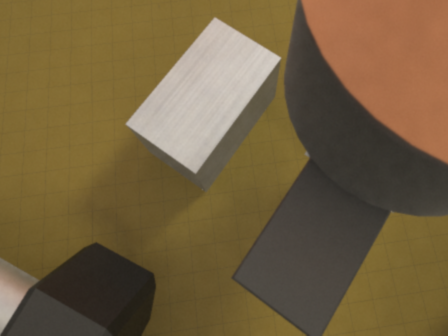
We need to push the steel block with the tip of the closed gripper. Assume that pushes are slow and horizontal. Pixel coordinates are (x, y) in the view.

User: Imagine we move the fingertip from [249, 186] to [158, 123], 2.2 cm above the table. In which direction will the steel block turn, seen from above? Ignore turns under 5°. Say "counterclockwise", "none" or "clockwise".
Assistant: clockwise
